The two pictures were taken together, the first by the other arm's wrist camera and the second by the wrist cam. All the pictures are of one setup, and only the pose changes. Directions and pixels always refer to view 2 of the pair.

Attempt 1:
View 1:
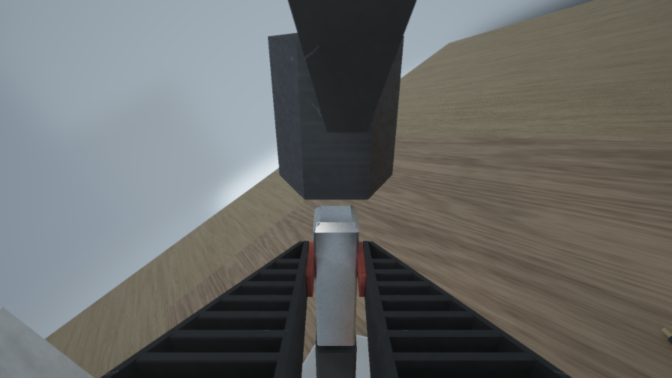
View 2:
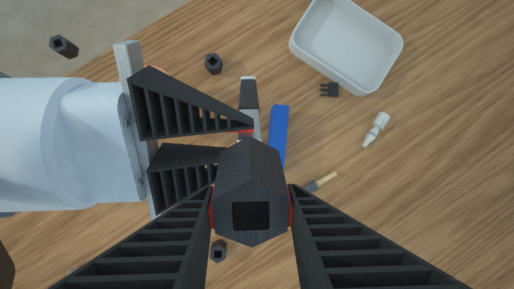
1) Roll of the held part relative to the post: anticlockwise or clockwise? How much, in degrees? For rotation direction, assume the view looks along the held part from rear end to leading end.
0°
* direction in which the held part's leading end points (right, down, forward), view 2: [-0.03, -0.45, 0.89]

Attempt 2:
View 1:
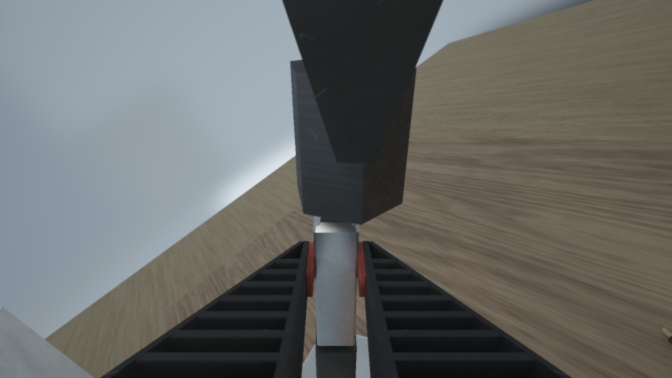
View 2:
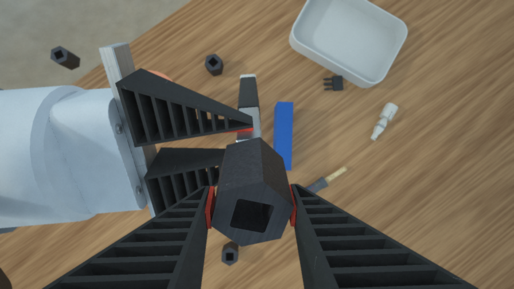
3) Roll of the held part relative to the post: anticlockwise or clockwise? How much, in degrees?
clockwise, 19°
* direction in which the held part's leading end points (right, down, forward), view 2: [-0.03, -0.45, 0.89]
